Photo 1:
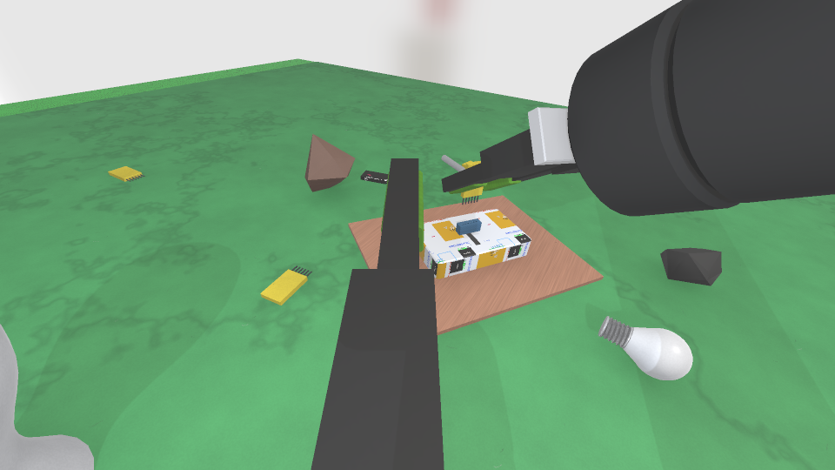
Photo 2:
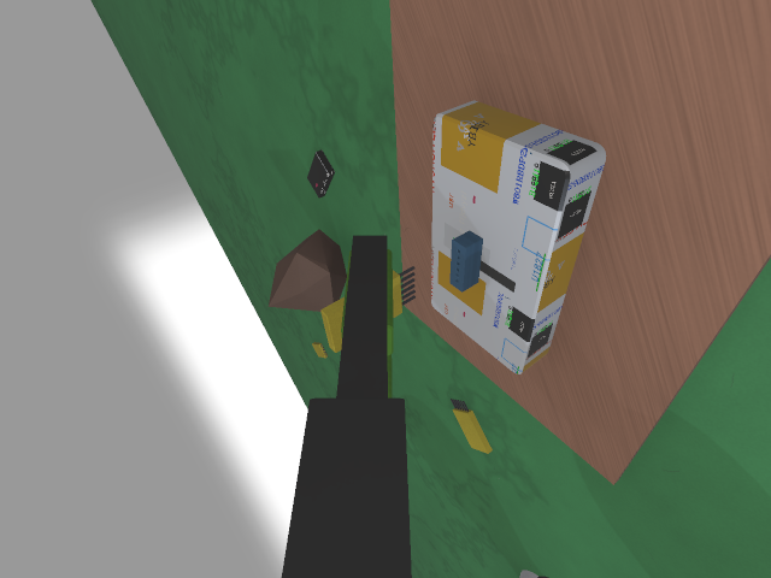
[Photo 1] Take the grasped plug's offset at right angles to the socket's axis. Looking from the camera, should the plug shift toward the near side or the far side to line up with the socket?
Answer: Near side
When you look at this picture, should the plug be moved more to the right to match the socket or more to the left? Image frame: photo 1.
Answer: right
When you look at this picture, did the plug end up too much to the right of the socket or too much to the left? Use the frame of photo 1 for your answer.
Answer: left
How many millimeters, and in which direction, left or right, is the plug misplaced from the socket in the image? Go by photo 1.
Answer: 2.5 mm, left
